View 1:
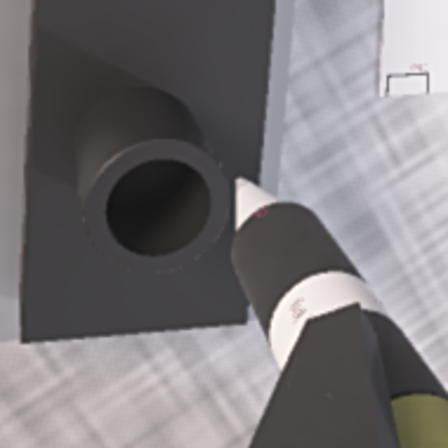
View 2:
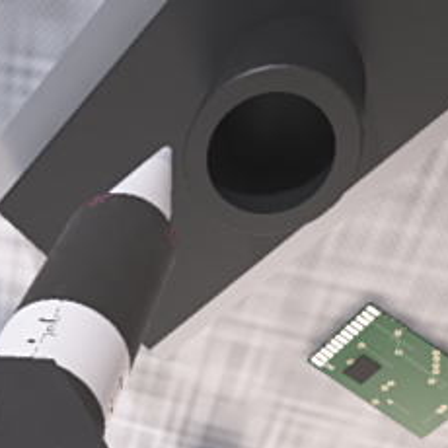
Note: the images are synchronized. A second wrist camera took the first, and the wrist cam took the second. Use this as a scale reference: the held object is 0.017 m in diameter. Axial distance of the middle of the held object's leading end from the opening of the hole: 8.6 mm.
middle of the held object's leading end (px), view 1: (240, 181)
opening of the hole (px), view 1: (159, 208)
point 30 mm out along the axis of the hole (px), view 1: (183, 274)
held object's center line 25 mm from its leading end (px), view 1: (267, 226)
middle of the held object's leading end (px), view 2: (166, 151)
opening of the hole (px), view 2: (269, 155)
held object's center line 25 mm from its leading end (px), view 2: (135, 215)
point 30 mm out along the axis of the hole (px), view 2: (250, 222)
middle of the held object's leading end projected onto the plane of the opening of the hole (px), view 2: (175, 135)
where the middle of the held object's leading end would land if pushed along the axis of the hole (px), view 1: (231, 166)
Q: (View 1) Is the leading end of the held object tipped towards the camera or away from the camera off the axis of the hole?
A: away
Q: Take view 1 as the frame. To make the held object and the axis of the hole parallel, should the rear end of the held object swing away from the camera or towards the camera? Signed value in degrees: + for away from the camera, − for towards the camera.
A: 4
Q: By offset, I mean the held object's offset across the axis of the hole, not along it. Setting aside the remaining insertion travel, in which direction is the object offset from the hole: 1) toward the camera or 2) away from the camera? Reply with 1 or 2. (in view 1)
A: 1
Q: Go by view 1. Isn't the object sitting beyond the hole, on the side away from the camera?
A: No
